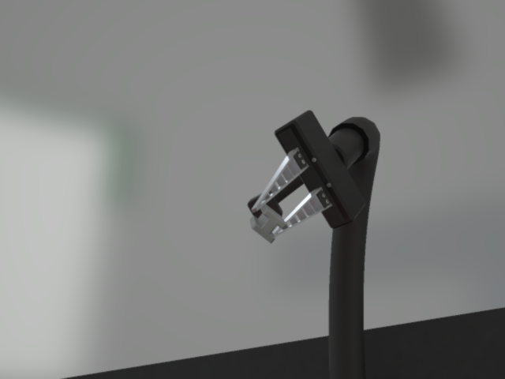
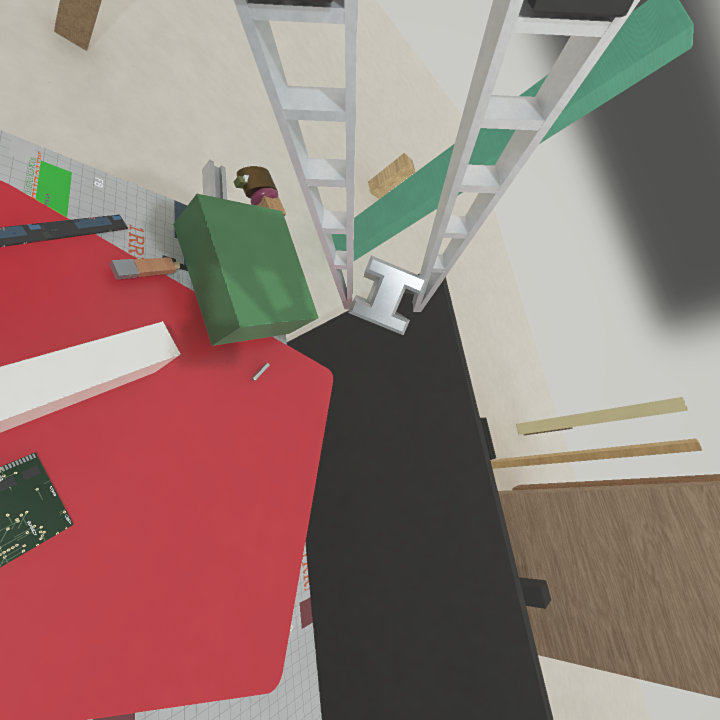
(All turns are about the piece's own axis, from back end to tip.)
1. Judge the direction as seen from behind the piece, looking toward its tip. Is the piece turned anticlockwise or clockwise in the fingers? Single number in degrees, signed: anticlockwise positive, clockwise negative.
-20
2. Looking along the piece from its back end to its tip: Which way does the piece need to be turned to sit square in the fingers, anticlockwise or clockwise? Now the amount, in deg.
20 degrees anticlockwise
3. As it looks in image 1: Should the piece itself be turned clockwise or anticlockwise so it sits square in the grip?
clockwise
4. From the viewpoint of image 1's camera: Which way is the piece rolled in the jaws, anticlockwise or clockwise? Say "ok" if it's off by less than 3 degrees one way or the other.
anticlockwise
